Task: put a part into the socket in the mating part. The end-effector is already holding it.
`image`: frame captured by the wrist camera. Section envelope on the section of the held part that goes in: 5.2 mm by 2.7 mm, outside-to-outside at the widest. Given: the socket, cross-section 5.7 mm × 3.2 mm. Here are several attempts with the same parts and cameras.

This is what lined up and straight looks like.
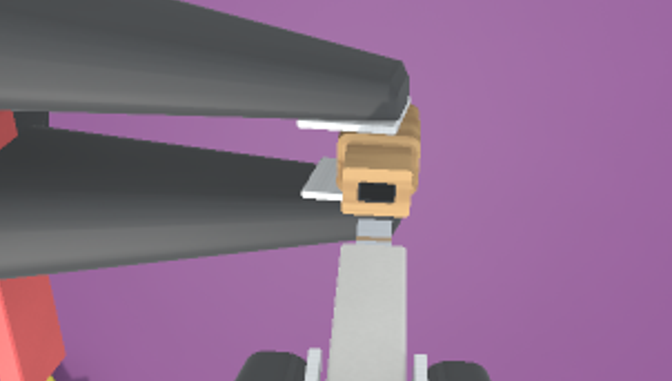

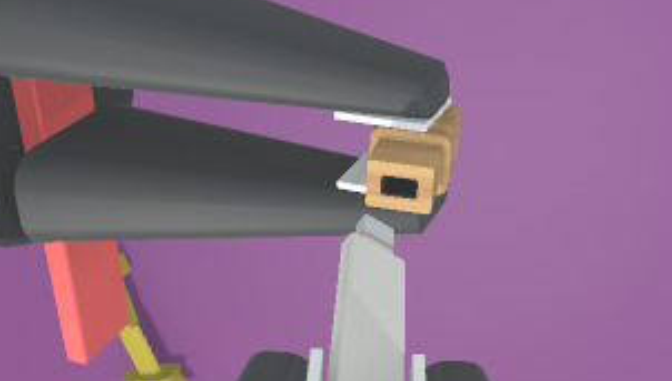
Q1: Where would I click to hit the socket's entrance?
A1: [399, 187]
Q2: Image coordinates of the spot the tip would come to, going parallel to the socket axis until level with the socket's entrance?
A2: [391, 185]
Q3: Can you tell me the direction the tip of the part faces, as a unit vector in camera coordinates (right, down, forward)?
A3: [0.02, -0.49, 0.87]

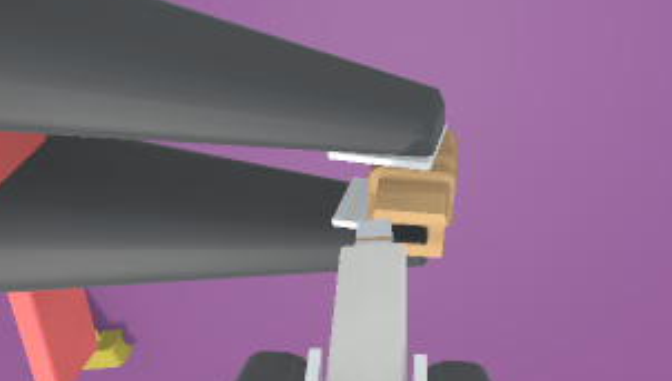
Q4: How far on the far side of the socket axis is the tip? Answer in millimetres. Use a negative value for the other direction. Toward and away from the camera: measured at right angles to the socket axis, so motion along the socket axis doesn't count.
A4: -3
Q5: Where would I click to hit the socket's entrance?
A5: [408, 234]
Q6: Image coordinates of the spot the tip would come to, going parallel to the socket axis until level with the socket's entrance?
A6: [376, 214]
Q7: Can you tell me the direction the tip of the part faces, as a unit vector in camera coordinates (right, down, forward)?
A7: [0.02, -0.49, 0.87]

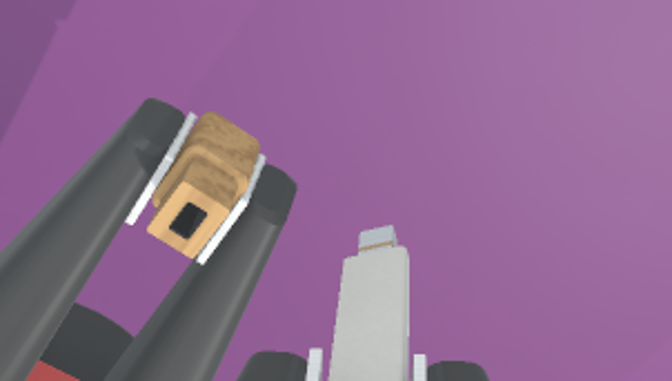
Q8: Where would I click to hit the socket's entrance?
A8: [188, 220]
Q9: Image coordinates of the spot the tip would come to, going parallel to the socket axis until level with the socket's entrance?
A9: [378, 232]
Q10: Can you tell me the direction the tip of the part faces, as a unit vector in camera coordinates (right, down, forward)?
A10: [0.03, -0.46, 0.89]

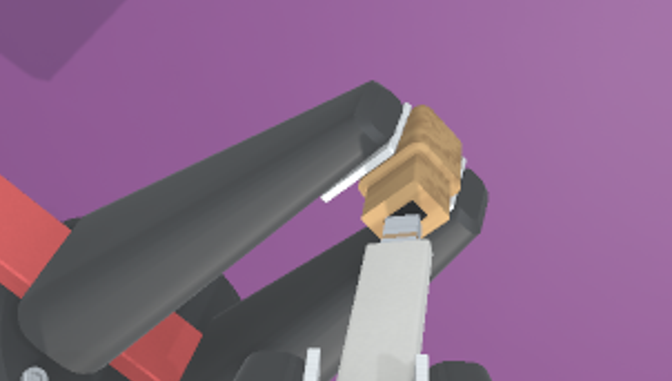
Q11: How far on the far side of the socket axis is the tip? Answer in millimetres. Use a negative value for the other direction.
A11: 0
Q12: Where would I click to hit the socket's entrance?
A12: [405, 218]
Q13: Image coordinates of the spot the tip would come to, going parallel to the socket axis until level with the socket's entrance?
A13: [404, 218]
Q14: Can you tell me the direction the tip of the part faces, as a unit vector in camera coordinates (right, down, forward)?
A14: [0.11, -0.51, 0.85]

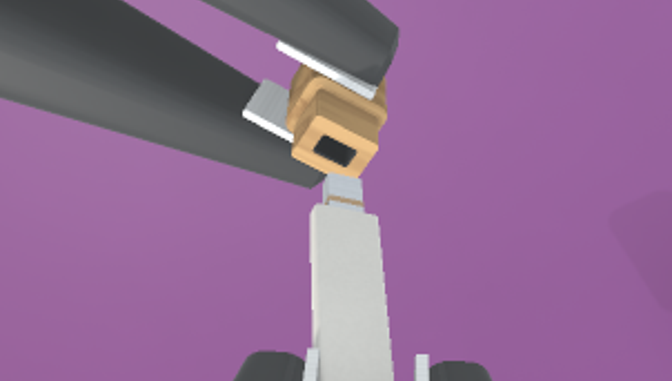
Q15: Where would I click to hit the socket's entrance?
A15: [334, 151]
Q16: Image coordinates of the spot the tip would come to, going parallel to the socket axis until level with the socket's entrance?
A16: [342, 151]
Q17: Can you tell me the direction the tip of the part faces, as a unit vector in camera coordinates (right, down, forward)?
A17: [-0.08, -0.67, 0.74]

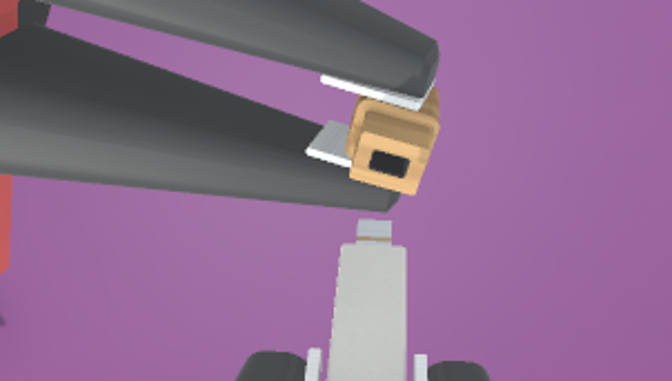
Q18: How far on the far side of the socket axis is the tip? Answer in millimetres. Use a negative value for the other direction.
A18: 6
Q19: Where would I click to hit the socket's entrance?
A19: [389, 164]
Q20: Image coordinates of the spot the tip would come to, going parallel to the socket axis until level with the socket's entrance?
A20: [378, 194]
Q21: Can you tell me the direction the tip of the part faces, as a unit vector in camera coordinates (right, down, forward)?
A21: [0.02, -0.49, 0.87]

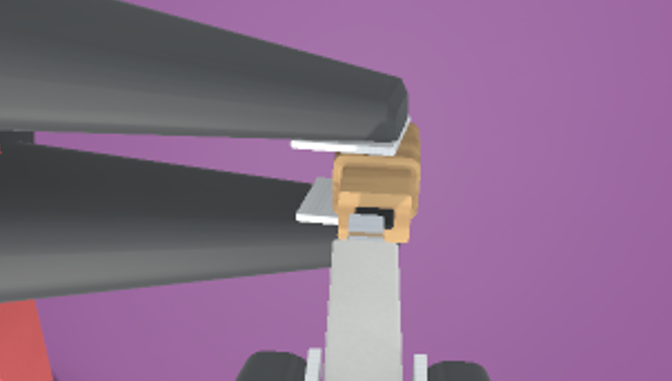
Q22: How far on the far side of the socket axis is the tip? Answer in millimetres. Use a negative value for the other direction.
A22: 0
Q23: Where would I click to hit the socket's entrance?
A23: [374, 217]
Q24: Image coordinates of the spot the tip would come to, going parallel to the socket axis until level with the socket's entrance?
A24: [366, 215]
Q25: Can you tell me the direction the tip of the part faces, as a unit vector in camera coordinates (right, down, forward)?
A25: [-0.01, -0.51, 0.86]
